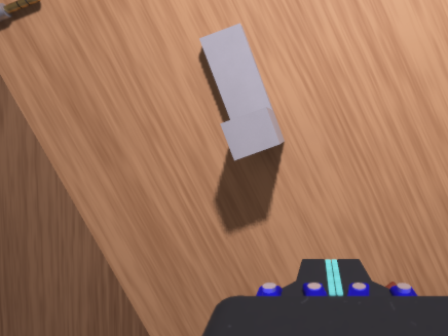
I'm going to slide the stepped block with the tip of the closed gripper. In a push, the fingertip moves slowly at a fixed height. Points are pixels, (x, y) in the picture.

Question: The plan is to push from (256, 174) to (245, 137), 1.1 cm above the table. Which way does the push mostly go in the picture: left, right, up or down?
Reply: up

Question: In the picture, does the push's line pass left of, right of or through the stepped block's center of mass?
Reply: Left of it

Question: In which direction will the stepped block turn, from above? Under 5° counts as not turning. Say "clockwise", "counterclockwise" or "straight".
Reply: clockwise
